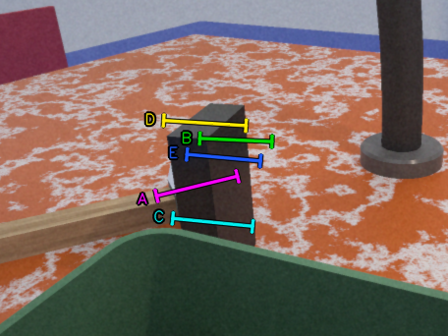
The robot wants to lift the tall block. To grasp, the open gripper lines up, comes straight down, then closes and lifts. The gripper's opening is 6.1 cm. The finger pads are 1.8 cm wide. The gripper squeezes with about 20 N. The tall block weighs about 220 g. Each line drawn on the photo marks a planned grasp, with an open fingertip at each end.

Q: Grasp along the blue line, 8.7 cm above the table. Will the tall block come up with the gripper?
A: Yes.
